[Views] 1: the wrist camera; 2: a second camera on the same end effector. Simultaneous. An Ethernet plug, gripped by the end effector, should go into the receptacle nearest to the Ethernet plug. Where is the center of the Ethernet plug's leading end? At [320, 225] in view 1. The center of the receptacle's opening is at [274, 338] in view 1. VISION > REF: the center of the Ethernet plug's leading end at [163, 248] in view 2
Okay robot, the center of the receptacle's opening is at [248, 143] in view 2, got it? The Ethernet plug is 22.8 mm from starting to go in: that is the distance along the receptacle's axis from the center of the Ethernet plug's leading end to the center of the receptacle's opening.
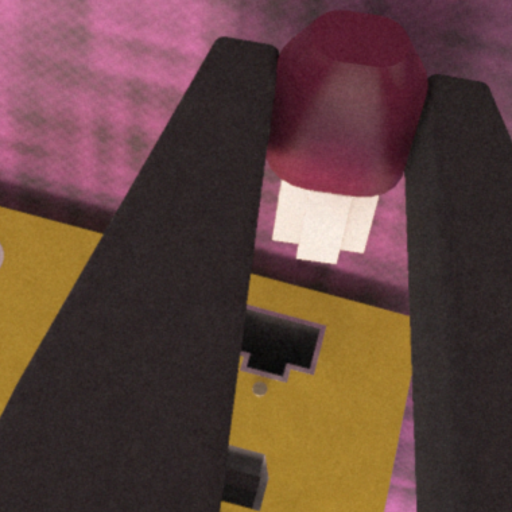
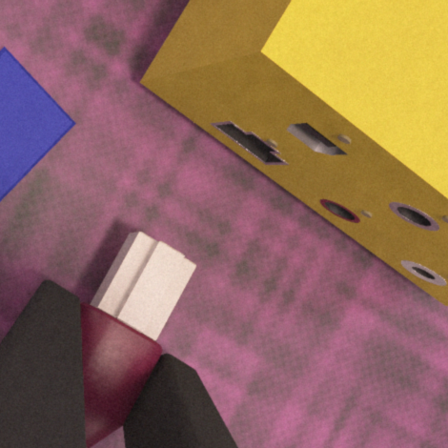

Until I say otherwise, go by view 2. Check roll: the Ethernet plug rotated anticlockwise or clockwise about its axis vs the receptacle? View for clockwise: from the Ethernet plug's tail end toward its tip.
Anticlockwise
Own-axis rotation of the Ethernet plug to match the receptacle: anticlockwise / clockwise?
Clockwise
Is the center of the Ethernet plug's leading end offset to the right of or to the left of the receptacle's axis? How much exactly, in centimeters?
0.34 cm left
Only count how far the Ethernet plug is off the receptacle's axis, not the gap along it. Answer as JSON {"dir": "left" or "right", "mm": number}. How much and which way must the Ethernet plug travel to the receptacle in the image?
{"dir": "right", "mm": 3.4}
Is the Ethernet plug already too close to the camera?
No
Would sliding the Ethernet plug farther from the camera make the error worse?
Yes
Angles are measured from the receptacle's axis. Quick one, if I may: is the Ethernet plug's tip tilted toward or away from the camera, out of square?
Away
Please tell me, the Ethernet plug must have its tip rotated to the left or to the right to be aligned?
To the right.
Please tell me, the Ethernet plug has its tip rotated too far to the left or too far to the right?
Too far to the left.
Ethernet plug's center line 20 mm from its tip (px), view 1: [340, 130]
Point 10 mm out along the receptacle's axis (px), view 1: [283, 299]
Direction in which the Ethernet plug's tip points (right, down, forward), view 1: [-0.15, 0.60, 0.78]
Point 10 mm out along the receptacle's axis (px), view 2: [219, 192]
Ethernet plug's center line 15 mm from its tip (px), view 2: [121, 324]
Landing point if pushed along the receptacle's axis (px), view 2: [229, 137]
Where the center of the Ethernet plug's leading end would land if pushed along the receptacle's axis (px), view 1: [295, 319]
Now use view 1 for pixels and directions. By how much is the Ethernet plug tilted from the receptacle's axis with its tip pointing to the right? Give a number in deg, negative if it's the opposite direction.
1.5
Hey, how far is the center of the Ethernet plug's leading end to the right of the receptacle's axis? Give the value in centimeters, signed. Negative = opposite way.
0.22
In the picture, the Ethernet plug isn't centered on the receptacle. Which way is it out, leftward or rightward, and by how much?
Rightward, 2.2 mm
